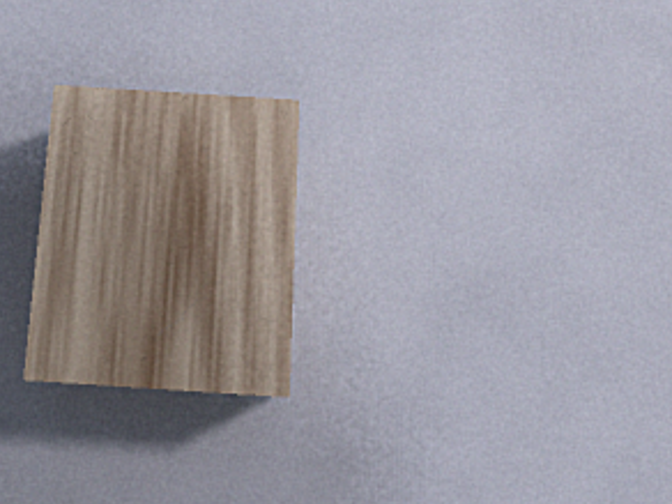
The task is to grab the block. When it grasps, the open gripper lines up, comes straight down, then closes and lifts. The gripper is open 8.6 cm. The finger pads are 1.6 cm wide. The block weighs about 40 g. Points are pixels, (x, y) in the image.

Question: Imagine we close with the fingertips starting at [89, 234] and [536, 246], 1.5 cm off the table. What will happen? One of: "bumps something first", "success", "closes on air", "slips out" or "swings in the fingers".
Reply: bumps something first
